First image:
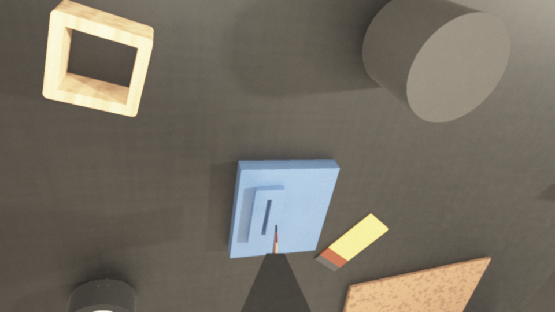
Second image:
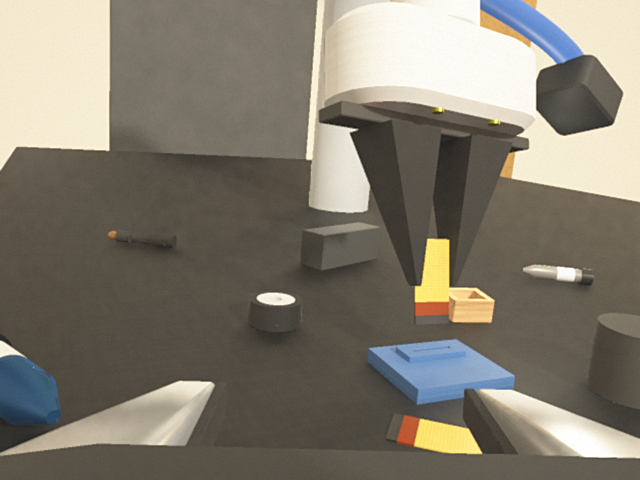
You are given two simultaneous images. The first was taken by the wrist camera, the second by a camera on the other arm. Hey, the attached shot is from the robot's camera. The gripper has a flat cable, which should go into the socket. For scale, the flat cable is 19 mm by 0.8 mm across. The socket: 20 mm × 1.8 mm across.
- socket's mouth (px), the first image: (266, 218)
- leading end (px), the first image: (274, 243)
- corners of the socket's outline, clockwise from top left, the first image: (267, 200), (271, 200), (265, 235), (260, 235)
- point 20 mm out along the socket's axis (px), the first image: (278, 254)
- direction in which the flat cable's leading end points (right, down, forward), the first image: [-0.02, -0.50, 0.87]
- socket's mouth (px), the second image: (431, 348)
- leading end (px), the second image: (432, 323)
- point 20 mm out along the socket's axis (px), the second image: (436, 307)
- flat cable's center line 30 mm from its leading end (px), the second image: (432, 257)
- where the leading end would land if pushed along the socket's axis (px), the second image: (428, 349)
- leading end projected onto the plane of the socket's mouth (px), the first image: (267, 221)

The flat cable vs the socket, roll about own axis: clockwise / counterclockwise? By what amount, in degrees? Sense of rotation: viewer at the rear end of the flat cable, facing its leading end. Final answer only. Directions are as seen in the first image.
counterclockwise, 4°

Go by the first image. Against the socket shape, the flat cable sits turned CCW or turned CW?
CCW

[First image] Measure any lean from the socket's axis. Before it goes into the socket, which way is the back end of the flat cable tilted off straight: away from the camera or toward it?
The back end is tilted 8° toward the camera.

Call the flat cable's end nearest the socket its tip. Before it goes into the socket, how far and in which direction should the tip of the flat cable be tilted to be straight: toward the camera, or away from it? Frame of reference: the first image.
8° toward the camera

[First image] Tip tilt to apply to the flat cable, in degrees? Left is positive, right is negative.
+13°

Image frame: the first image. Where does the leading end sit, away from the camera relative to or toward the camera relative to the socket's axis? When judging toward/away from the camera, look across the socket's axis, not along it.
away

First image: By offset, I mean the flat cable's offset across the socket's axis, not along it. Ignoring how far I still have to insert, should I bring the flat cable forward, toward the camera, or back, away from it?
I should bring it forward.
